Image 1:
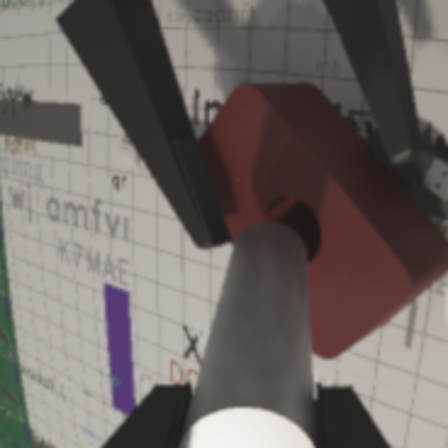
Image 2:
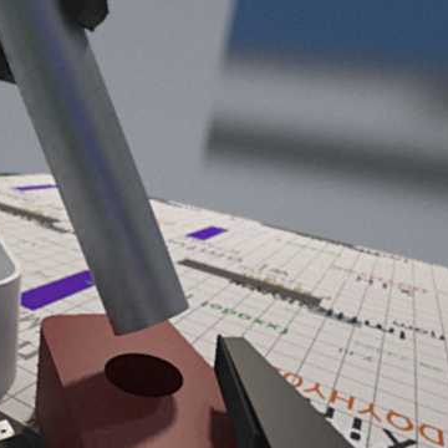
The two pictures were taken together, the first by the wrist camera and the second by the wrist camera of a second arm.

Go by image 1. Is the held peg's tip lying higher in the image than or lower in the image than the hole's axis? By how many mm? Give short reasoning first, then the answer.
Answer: Tip at (269, 258), hole at (290, 232)
Gap along the axis ≈ 16.7 mm
Pushed straight in, it lands at (296, 247)
Its miss has a component of 16.2 px toward the bottom of the picture
Scale that way ≈ 2.74 px/mm
Offset = 16.2 / 2.74 = 5.9 mm
Final answer: 5.9 mm lower

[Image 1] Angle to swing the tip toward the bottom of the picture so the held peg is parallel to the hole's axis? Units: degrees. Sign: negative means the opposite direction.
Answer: 17

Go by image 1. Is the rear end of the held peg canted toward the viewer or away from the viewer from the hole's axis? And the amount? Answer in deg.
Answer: 31° toward
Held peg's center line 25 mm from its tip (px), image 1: (266, 285)
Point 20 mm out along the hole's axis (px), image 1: (257, 244)
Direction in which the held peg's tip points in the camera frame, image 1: [0.00, -0.44, 0.90]
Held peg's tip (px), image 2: (151, 320)
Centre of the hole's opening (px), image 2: (143, 373)
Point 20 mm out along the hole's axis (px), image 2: (153, 319)
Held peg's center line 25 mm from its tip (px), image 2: (124, 249)
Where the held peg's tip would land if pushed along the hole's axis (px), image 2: (144, 364)

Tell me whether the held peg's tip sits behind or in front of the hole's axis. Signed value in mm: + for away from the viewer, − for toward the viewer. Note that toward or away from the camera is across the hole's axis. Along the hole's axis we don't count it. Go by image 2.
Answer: 5.9

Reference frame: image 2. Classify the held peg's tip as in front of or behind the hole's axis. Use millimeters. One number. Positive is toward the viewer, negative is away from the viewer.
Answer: -5.9
